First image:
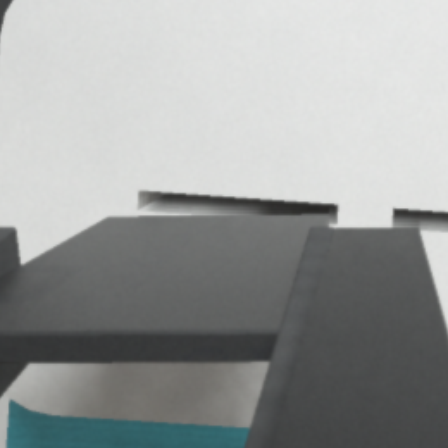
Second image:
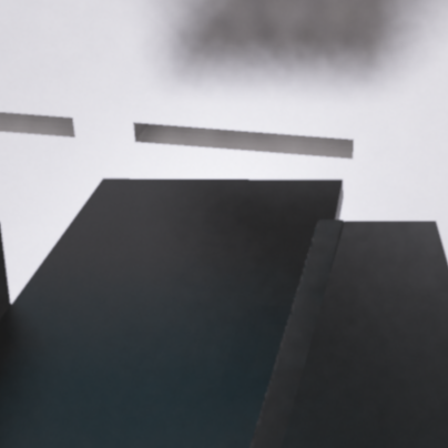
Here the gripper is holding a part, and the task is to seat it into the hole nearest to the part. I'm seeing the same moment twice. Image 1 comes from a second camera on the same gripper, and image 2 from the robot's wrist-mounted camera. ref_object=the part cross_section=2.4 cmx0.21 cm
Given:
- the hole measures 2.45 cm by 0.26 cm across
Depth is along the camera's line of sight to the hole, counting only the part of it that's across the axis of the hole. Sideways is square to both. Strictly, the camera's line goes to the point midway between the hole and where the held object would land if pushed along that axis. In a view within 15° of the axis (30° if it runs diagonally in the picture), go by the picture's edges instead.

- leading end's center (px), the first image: (219, 224)
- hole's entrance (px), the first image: (238, 207)
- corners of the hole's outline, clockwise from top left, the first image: (138, 190), (338, 204), (337, 225), (136, 211)
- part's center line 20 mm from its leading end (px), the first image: (156, 285)
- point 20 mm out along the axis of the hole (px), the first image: (192, 252)
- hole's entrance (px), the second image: (243, 140)
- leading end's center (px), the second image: (224, 186)
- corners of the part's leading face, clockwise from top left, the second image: (103, 177), (343, 178), (344, 195), (107, 194)
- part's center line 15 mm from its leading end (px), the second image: (178, 289)
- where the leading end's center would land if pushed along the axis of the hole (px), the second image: (245, 140)
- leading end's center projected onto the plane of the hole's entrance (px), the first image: (236, 207)

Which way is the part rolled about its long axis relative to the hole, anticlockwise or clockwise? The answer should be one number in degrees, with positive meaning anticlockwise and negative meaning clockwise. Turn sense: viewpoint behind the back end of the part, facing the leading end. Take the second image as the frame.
+4

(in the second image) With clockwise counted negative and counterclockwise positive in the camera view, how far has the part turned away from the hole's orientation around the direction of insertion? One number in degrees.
+4°

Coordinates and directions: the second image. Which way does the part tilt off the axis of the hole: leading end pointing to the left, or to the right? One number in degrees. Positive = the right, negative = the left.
0

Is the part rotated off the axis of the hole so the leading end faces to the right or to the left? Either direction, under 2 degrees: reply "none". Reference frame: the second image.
none
